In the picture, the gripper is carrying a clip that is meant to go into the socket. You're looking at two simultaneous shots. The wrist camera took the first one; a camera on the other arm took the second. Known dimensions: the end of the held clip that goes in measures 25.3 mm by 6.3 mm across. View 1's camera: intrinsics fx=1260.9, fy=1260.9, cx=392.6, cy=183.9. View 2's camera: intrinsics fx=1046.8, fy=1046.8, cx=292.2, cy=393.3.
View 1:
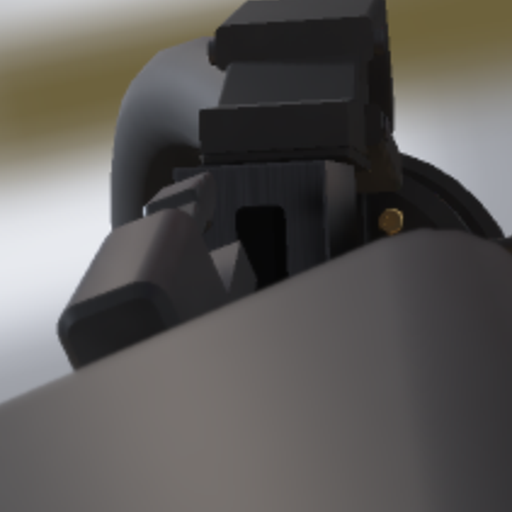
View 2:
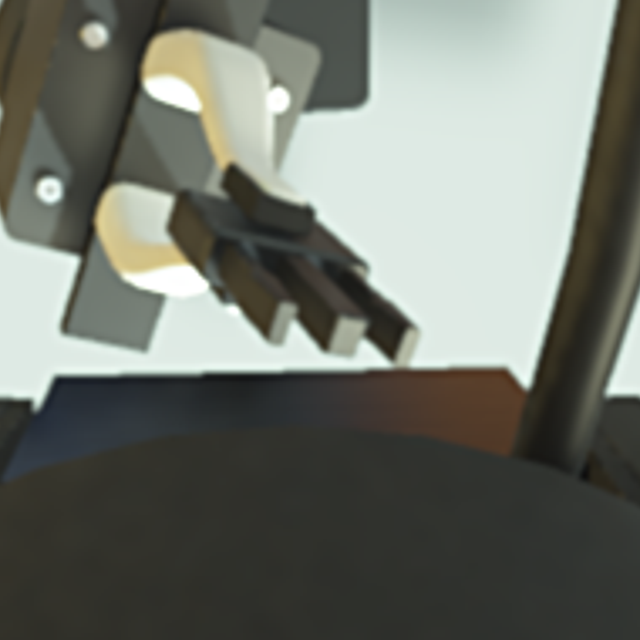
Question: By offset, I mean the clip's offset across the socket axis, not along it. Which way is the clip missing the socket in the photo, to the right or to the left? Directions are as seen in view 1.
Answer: It's missing it to the right.

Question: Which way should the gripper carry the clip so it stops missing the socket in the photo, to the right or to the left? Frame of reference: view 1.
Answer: It should carry it to the left.

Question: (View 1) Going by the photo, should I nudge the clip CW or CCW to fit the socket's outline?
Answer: Nudge it 18° CW.

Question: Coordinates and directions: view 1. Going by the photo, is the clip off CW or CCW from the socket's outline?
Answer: It's off 18° CCW.

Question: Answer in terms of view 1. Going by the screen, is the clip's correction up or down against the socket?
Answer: The correction is down on the screen.

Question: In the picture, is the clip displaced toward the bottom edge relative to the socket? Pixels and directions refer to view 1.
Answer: No

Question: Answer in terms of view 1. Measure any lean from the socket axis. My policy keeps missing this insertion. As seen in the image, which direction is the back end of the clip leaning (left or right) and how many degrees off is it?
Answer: Right, 10 degrees

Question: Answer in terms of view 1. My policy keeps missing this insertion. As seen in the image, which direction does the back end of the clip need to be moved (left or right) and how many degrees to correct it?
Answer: Left, 10 degrees

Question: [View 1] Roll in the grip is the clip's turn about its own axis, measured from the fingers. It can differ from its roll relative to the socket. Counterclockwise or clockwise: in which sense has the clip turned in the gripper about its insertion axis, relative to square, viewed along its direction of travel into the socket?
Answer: Clockwise

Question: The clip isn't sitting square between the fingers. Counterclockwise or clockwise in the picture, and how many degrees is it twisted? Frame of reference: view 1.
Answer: Clockwise, 3°

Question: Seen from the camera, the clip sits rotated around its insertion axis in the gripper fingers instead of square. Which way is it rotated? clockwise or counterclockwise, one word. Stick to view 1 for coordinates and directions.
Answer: clockwise

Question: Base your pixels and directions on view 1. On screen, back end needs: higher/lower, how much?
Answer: Higher, 16°
